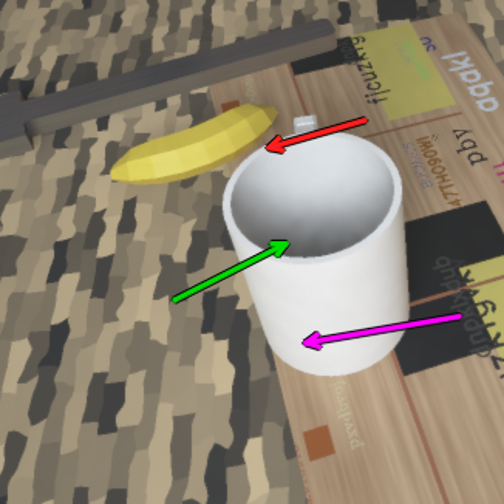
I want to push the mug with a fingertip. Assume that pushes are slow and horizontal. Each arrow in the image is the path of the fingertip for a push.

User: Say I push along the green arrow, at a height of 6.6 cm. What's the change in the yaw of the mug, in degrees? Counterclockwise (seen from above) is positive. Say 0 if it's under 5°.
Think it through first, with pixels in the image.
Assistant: The push goes from (174, 300) to (285, 243).
In the image, it goes mostly right.
The center of mass is at (326, 256). Projected to the push's height, it's at (320, 226).
The push's line passes through the center of mass.
Pushing right, through the center of mass, slides it with almost no turn.
Answer: 0
